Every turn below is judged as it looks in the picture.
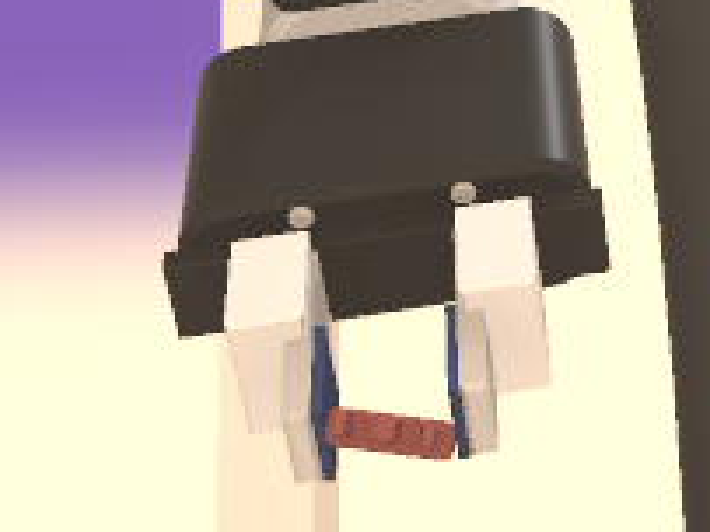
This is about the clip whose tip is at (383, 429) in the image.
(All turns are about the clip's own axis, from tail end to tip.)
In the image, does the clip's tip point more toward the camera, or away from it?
Toward
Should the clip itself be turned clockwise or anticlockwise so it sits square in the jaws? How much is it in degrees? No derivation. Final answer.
16 degrees anticlockwise
